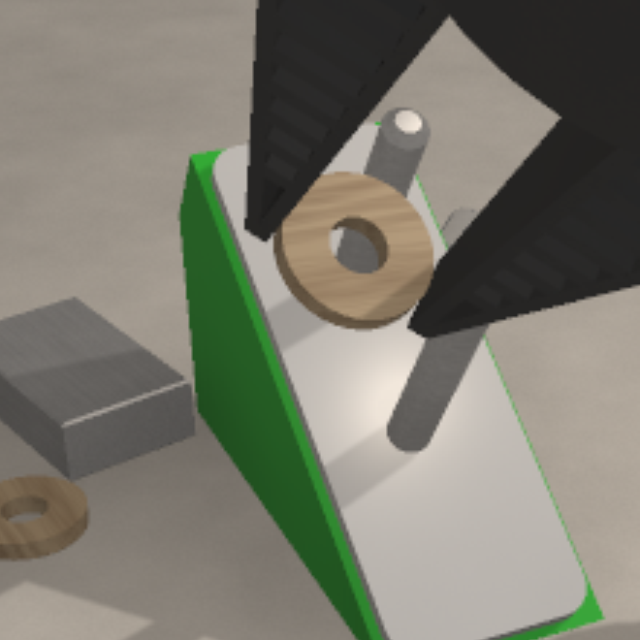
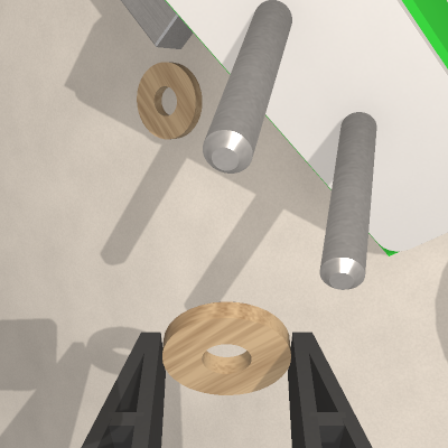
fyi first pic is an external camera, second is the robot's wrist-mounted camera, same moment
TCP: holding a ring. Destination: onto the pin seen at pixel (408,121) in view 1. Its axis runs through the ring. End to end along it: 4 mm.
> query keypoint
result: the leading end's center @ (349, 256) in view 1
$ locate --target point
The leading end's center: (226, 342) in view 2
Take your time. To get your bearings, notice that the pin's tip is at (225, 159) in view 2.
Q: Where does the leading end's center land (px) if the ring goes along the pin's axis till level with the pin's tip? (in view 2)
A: (235, 306)

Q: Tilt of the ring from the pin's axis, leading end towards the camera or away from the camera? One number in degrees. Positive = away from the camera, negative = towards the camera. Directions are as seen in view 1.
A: 1.9

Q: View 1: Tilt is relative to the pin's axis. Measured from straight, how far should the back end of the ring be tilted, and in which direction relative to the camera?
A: 1.9°, away from the camera

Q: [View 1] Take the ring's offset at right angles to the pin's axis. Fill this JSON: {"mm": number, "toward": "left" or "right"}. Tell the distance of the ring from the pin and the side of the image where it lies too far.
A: {"mm": 2, "toward": "left"}

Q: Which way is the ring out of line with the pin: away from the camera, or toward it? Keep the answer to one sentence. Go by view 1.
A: It is out of line toward the camera.

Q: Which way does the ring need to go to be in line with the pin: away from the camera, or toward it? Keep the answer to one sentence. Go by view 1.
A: It needs to go away from the camera.

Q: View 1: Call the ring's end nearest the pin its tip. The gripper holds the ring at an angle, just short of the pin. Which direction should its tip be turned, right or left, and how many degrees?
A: Right, 11.2 degrees

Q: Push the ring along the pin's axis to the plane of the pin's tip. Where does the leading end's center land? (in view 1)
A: (338, 288)

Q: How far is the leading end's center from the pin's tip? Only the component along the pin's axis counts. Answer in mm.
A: 10 mm

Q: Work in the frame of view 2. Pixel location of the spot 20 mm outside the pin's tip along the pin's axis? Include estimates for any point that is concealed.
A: (197, 238)

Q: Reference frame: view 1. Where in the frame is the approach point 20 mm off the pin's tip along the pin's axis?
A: (435, 47)
